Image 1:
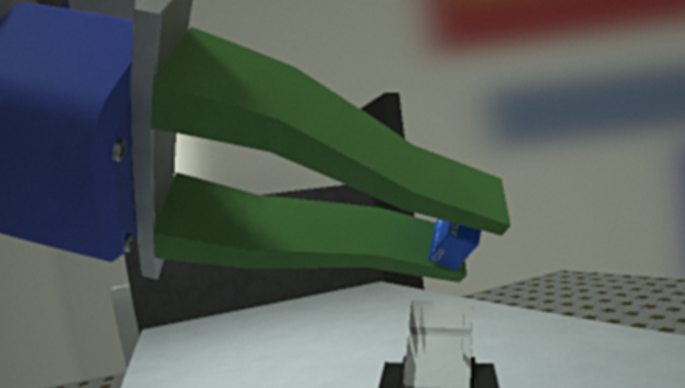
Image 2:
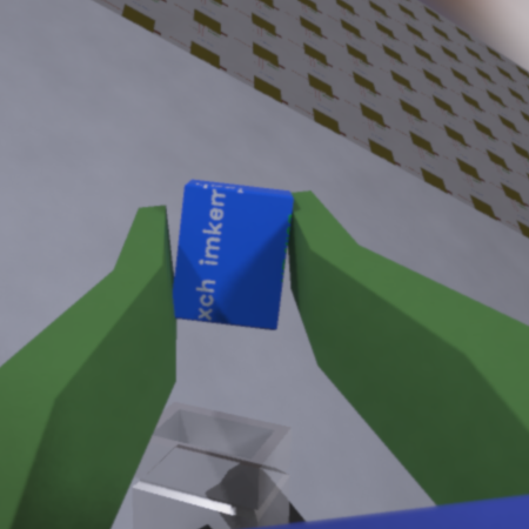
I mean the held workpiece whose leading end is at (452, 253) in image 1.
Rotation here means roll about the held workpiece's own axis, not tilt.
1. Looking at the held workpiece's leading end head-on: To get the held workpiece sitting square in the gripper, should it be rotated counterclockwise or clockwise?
clockwise
